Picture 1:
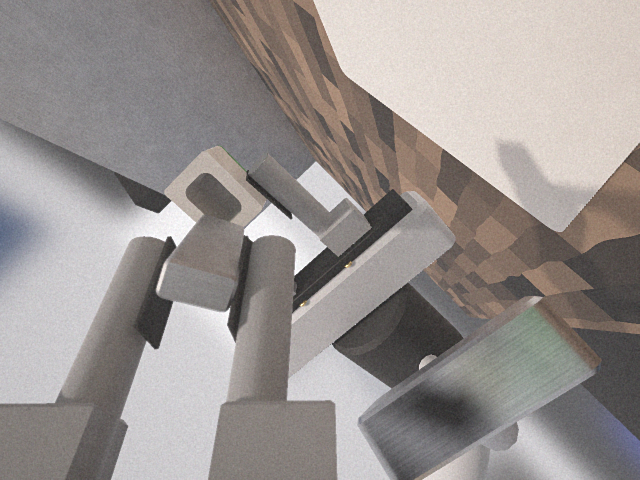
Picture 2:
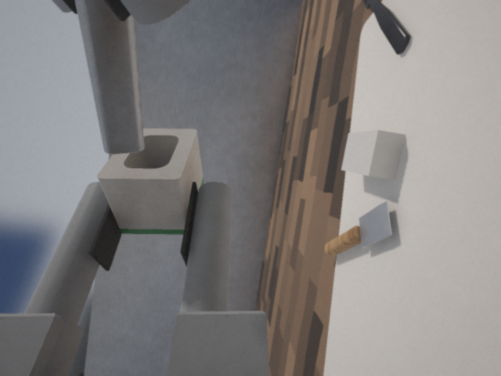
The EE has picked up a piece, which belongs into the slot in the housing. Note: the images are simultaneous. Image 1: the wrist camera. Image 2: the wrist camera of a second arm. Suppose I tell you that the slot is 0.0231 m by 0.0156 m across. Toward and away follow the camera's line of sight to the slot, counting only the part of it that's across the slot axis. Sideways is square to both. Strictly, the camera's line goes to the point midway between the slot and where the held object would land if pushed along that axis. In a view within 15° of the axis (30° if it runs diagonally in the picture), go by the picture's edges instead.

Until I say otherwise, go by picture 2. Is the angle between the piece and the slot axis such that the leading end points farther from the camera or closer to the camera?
farther
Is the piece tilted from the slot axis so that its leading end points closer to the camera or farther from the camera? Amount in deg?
6 degrees farther
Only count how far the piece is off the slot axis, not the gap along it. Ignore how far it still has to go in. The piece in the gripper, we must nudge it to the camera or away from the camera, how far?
Away from the camera, 8.0 mm.
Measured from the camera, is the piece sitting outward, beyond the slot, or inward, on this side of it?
Inward
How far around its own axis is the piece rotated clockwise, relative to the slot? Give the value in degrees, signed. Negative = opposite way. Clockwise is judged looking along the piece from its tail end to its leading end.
-26
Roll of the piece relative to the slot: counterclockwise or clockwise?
counterclockwise
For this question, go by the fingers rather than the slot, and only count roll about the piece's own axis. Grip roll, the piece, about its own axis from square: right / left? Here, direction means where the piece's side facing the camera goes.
left
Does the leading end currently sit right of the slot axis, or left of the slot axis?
left
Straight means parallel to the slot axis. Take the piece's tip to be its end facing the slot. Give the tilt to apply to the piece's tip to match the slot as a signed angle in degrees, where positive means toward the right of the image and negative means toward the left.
+8°
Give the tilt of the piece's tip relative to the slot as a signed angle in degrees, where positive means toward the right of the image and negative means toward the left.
-8°
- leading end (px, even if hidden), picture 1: [220, 231]
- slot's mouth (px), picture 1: [213, 200]
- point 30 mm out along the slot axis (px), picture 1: [192, 220]
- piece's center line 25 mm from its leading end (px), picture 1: [213, 248]
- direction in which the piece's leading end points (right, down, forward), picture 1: [-0.19, -0.24, 0.95]
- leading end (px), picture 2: [122, 138]
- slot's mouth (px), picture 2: [153, 150]
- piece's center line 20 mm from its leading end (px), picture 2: [113, 72]
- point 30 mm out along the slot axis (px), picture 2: [131, 62]
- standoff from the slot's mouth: 10.9 mm
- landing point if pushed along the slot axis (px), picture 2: [131, 167]
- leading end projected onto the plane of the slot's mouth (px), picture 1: [226, 223]
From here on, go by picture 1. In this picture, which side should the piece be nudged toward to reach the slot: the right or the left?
It should be nudged toward the left.
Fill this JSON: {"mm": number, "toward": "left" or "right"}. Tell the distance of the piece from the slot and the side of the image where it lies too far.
{"mm": 4.3, "toward": "right"}
